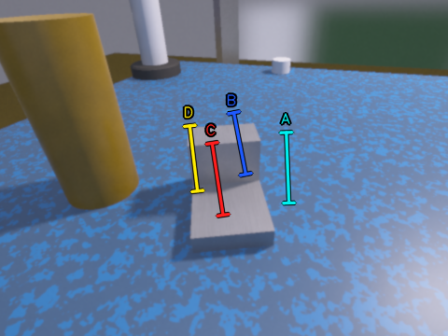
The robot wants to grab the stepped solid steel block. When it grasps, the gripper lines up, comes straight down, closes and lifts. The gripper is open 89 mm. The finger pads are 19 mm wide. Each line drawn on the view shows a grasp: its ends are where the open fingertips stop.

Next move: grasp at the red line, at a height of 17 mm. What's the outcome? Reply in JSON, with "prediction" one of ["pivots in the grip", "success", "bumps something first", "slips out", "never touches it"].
{"prediction": "success"}
